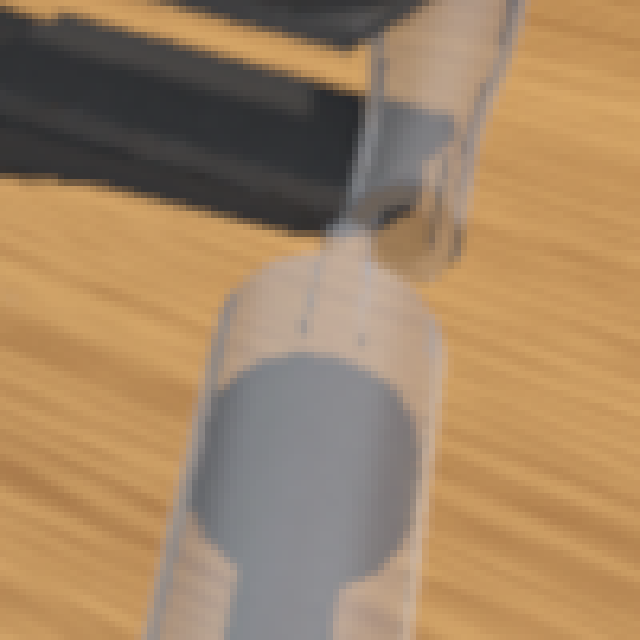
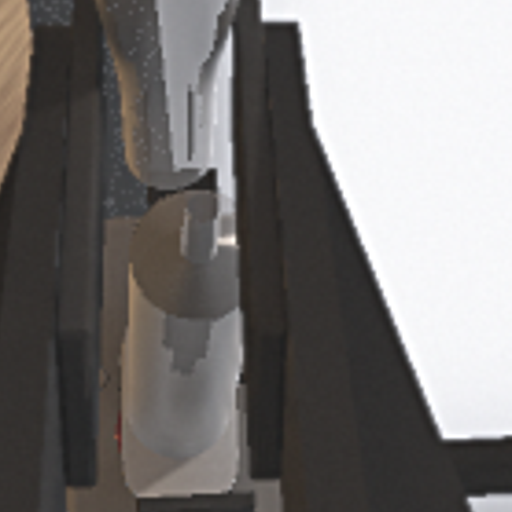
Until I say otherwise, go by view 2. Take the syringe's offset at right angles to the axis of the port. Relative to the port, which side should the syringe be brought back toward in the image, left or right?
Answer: Left
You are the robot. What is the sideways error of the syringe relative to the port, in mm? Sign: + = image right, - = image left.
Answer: +3.7 mm
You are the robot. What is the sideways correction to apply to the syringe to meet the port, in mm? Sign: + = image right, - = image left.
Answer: -3.7 mm
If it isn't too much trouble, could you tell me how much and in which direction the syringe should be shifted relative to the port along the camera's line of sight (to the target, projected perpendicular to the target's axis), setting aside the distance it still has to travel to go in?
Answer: 3.0 mm away from the camera
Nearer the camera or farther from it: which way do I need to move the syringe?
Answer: Farther from it.
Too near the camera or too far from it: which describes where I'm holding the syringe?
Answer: Too near the camera.
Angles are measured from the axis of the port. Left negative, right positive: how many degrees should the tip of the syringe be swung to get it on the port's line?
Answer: -2°
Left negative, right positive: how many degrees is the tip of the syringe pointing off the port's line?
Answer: 2°
